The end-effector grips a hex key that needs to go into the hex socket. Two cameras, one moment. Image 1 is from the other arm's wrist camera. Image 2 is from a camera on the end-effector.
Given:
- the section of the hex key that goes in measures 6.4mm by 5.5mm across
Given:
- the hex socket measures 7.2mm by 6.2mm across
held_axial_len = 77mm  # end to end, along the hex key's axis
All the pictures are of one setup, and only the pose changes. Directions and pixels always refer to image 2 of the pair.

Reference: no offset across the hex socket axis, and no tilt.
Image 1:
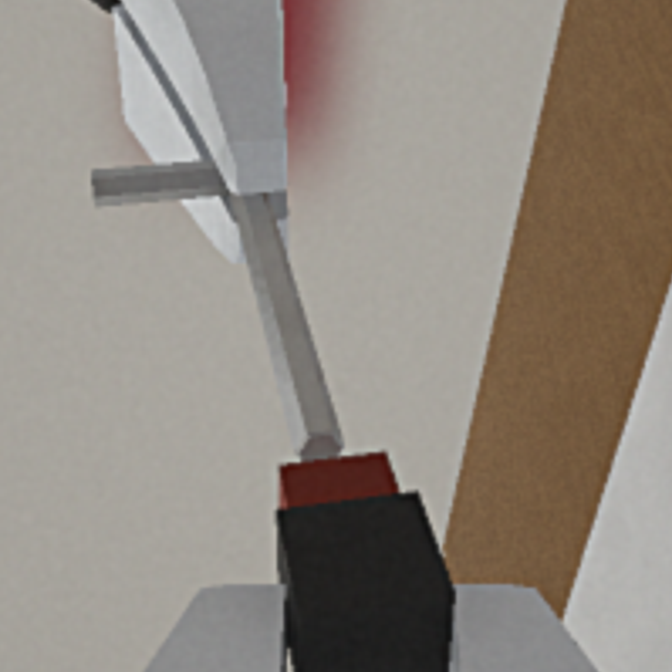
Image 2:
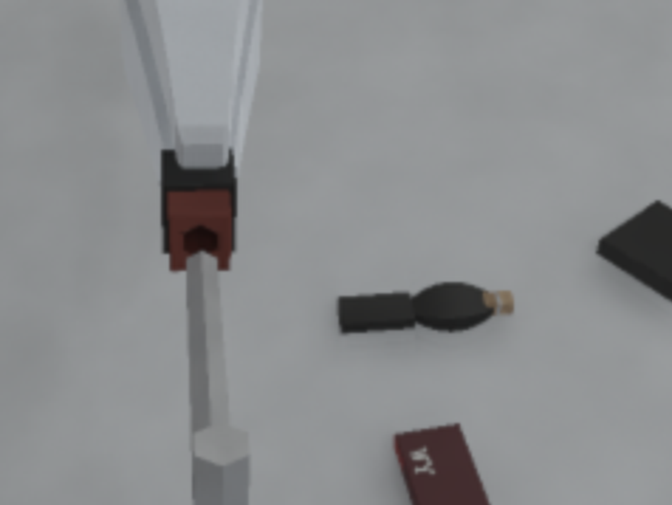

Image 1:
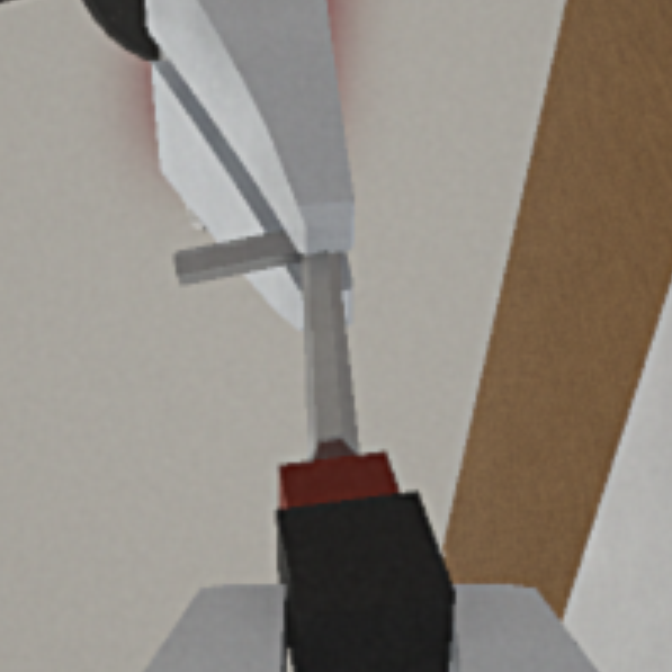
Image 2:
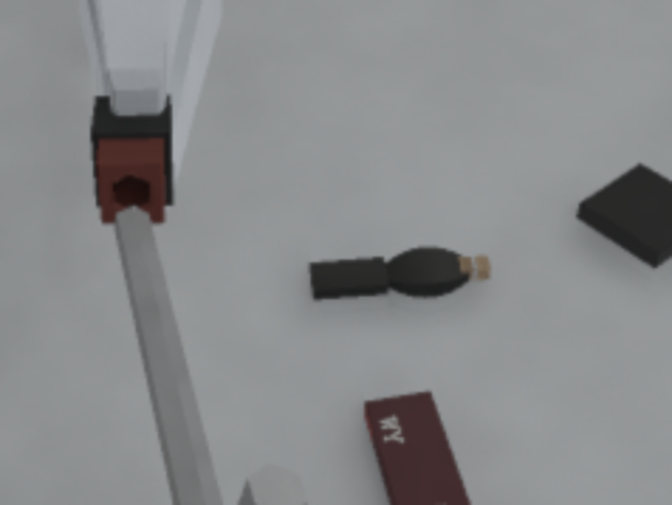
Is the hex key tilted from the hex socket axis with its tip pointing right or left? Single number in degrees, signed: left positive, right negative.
+11
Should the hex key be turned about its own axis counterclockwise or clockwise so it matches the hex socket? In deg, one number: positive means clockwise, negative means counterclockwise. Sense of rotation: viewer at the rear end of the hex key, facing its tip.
-10
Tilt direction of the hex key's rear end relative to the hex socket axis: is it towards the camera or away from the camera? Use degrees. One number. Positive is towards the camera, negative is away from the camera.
-8
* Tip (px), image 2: (130, 219)
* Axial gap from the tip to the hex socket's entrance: 5.9 mm
